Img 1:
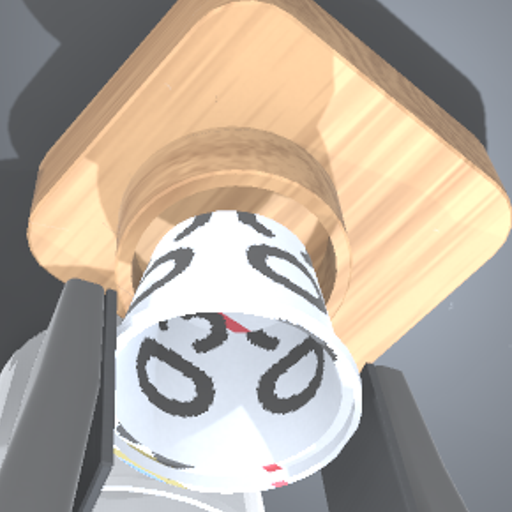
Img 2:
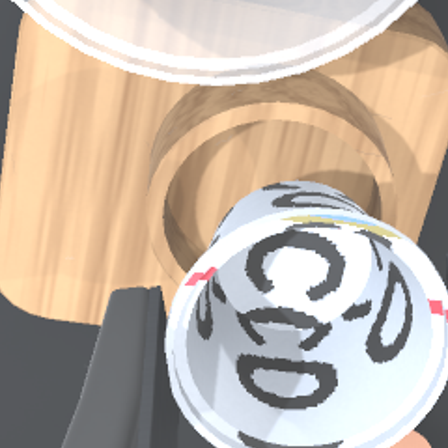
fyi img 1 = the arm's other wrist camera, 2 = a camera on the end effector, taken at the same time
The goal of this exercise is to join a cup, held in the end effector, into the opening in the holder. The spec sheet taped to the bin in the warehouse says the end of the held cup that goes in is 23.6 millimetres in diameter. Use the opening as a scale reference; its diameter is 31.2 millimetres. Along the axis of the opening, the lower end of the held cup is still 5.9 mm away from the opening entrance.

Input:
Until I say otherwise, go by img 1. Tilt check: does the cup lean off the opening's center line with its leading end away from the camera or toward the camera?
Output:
Toward

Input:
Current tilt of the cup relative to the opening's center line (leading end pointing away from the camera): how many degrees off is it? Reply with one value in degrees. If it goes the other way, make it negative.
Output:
-6

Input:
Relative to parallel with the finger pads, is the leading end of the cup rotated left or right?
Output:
Right

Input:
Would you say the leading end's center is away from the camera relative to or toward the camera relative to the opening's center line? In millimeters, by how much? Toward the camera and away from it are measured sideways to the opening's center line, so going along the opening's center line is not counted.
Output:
Toward, 4.1 mm

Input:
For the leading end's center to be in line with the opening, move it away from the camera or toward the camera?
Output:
Away

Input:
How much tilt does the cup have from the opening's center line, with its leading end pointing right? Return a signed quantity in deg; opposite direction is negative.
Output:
5

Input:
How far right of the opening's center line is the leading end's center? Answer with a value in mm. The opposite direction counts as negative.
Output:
-0.5
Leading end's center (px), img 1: [231, 274]
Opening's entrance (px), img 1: [234, 274]
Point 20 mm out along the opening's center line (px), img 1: [242, 358]
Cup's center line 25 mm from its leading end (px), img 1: [224, 403]
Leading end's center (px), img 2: [294, 259]
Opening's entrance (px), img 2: [273, 217]
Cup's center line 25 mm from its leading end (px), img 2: [312, 347]
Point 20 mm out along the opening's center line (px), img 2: [281, 297]
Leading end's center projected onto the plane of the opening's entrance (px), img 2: [291, 236]
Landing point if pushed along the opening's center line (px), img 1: [229, 252]

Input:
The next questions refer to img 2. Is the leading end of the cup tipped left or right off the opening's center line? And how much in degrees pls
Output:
Left, 2°

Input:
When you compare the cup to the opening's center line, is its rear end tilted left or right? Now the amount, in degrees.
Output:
Right, 2°

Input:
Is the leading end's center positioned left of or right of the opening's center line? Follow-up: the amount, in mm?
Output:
Right, 2.3 mm

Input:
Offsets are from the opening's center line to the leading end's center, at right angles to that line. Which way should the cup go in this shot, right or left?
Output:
It should go left.

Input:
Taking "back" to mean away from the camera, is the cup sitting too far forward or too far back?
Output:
too far back

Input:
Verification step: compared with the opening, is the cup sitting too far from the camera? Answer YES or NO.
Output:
YES
